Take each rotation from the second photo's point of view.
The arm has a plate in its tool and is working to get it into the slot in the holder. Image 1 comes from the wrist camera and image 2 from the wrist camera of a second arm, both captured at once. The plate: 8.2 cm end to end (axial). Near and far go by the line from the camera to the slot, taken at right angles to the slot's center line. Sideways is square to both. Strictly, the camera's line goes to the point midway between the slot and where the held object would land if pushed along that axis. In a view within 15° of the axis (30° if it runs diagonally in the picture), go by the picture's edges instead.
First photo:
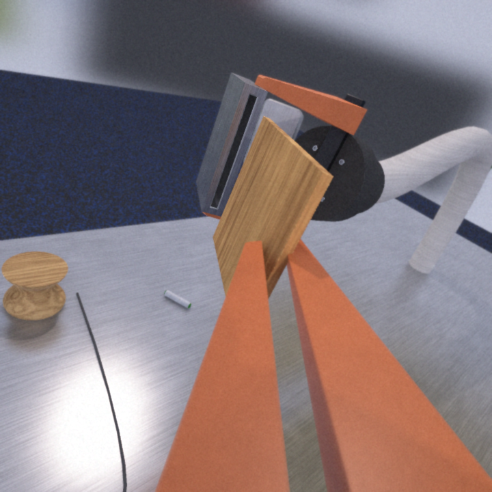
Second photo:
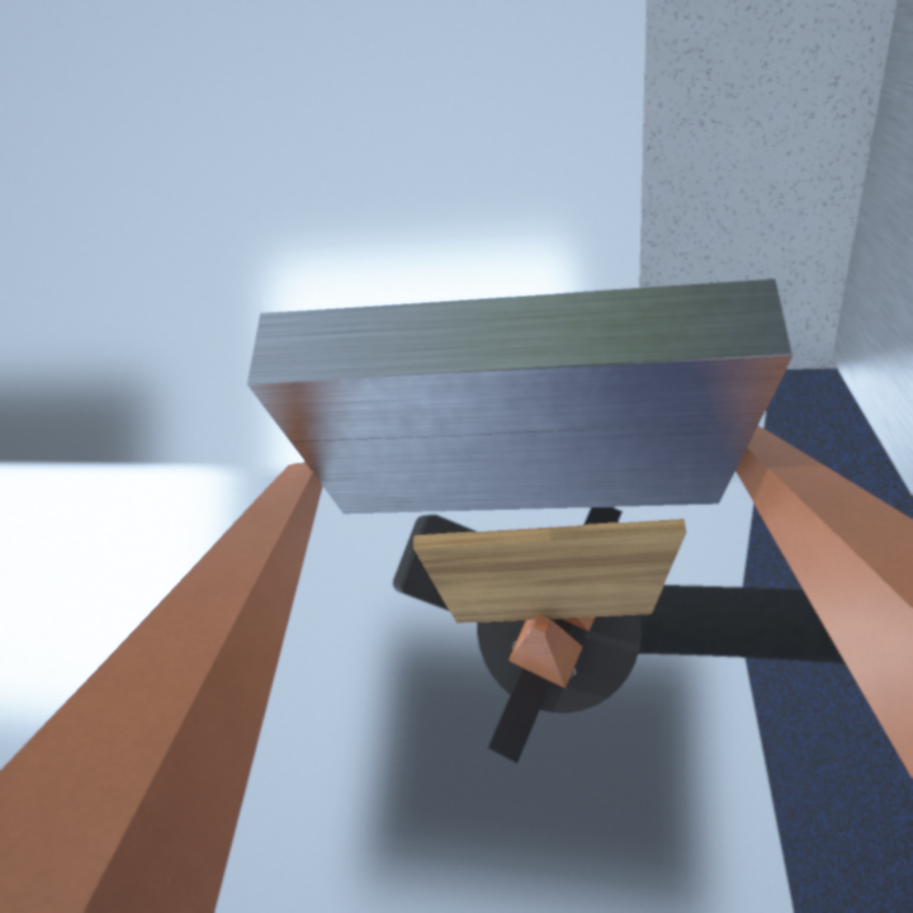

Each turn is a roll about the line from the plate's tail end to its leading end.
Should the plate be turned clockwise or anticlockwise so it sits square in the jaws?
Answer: clockwise
